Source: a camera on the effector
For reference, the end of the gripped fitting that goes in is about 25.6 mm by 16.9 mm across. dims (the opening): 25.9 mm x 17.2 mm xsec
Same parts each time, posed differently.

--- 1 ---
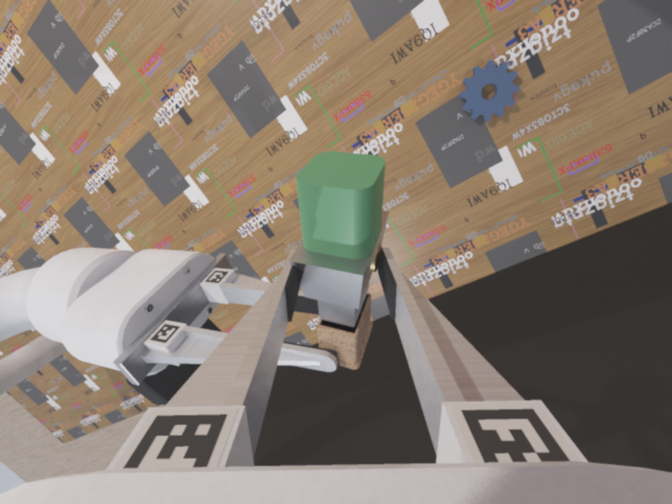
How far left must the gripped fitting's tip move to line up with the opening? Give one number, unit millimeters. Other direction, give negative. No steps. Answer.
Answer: 0.0

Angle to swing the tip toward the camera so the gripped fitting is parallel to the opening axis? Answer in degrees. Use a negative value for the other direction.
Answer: 0

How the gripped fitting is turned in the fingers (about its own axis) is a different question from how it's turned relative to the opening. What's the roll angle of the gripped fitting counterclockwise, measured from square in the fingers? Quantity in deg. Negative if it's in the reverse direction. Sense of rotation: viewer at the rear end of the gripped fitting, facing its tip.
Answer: -19

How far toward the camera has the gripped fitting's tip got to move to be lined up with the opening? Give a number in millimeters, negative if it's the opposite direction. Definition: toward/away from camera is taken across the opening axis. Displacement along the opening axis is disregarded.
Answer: 0.0

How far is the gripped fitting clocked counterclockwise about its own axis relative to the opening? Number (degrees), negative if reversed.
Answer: 0
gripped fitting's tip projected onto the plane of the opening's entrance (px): (345, 308)

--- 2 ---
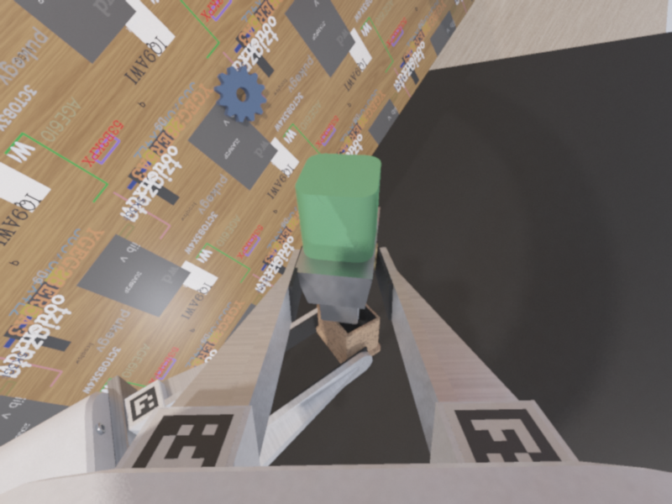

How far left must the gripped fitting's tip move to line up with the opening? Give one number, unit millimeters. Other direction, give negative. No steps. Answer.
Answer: -2.0

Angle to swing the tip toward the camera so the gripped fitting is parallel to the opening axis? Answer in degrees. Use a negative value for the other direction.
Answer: 4

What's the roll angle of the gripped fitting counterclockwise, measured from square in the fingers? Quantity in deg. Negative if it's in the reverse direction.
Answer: -10

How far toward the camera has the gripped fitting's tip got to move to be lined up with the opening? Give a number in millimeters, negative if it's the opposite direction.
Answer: 0.6

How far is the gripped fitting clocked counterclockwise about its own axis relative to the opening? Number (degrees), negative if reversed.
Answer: -42
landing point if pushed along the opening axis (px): (343, 307)

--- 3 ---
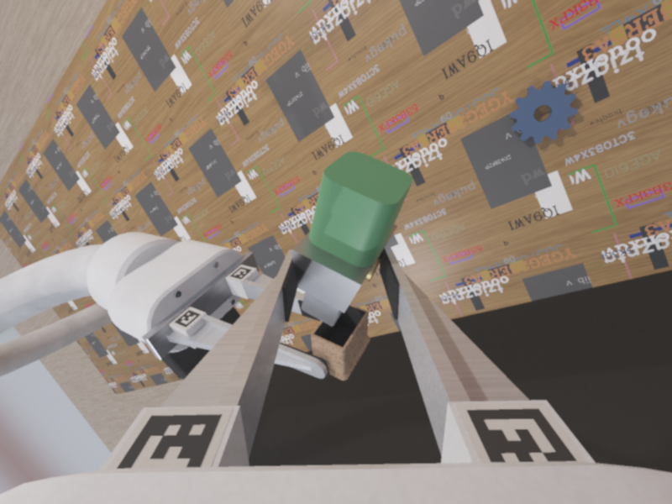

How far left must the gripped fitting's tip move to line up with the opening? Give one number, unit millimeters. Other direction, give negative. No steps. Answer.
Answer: -5.8

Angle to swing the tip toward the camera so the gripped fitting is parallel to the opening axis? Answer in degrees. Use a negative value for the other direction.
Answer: 4

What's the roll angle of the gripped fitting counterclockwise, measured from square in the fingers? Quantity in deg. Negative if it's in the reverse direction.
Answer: -26

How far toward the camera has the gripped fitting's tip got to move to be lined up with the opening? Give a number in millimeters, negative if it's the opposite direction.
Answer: -0.9

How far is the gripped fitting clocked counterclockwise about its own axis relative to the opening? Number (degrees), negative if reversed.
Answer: 4
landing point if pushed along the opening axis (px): (329, 324)

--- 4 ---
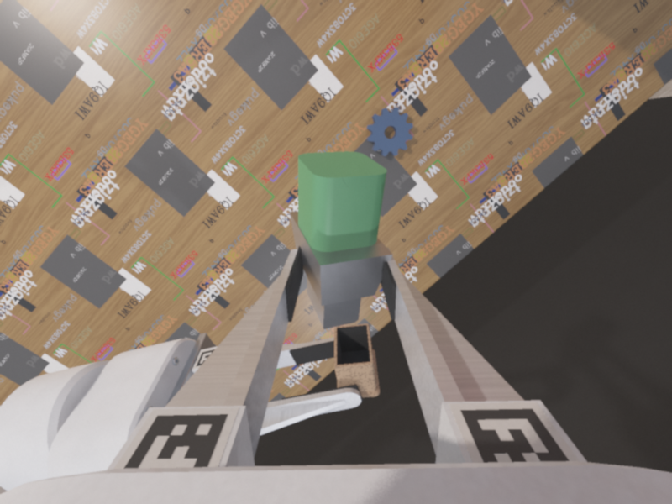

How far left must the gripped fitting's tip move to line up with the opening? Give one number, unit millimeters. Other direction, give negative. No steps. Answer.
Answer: -7.6

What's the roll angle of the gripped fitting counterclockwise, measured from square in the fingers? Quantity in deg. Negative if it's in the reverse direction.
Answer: 20

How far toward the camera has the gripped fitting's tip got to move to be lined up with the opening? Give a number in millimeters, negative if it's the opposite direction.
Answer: -3.8

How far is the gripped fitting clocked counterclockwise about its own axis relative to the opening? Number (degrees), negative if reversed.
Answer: 21
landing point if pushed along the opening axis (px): (339, 351)

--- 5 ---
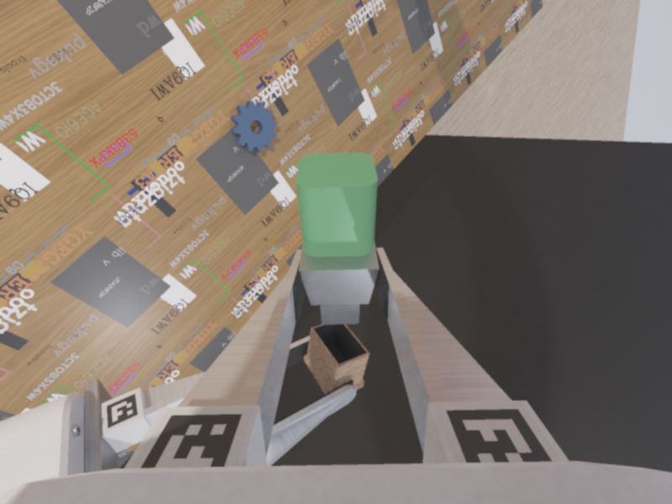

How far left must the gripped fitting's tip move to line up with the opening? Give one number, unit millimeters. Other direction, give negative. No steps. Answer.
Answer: -3.1

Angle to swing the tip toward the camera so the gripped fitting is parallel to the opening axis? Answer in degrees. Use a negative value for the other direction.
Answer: 8

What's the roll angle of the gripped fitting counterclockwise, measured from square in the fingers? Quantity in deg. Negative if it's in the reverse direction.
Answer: 0

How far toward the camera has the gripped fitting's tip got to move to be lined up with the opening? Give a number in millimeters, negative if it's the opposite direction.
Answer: 0.1

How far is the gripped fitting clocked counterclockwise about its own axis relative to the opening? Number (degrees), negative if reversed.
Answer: -31
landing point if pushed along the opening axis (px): (333, 338)

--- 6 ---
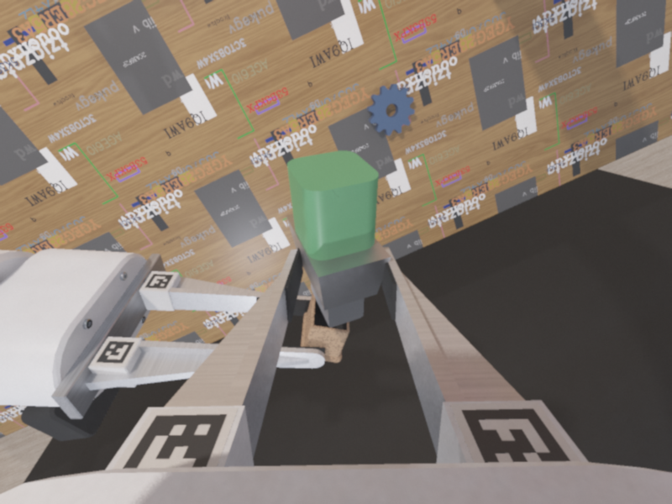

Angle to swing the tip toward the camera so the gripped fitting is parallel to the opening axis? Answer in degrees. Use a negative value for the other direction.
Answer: 4

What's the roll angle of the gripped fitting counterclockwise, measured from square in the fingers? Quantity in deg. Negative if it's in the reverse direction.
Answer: 21

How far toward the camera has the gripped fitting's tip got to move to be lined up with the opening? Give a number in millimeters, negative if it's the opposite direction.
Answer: -9.4

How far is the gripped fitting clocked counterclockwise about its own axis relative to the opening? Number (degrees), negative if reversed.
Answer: 21
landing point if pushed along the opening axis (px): (330, 322)

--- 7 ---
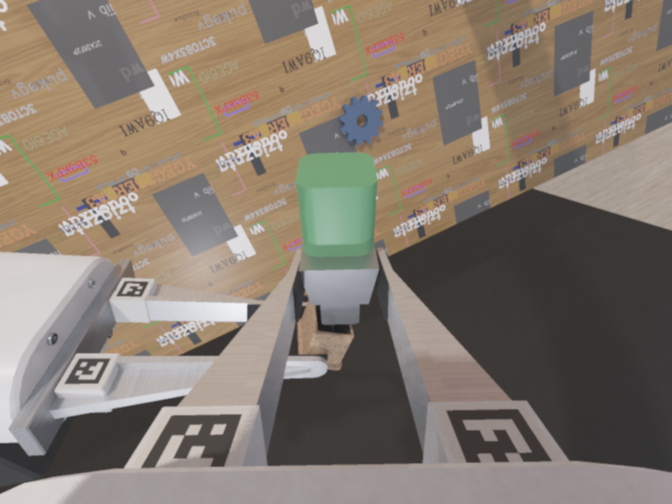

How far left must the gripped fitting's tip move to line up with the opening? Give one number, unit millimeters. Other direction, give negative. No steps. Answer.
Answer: 2.2

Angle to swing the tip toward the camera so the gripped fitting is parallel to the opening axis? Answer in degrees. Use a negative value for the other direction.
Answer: 10

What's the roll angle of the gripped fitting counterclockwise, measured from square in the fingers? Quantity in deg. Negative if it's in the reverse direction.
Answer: 0

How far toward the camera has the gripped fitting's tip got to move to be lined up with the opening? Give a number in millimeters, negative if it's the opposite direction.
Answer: -3.1

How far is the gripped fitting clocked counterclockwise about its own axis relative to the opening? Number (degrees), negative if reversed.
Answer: -7
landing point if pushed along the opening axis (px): (334, 318)

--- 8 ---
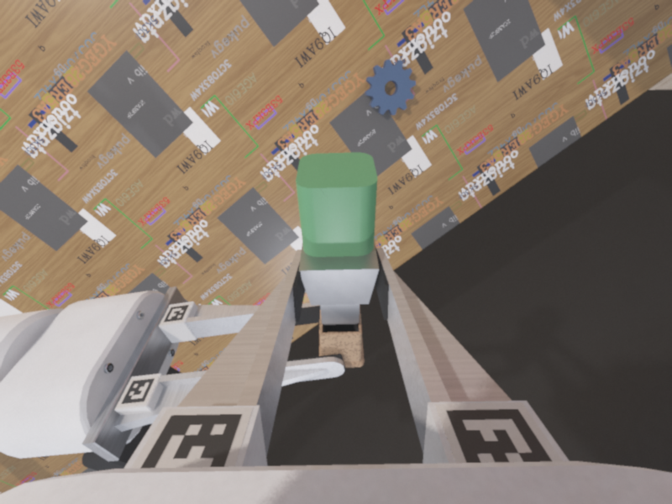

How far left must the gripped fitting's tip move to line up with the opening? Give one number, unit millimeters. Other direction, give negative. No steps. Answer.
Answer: 0.0

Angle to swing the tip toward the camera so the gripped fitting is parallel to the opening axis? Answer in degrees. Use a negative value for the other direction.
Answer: 0

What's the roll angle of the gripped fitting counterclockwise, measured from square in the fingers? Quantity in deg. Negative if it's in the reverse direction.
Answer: 0

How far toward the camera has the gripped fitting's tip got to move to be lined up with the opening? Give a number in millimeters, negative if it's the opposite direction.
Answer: 0.0

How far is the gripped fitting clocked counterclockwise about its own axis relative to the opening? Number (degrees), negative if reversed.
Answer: 0
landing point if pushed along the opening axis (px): (340, 310)
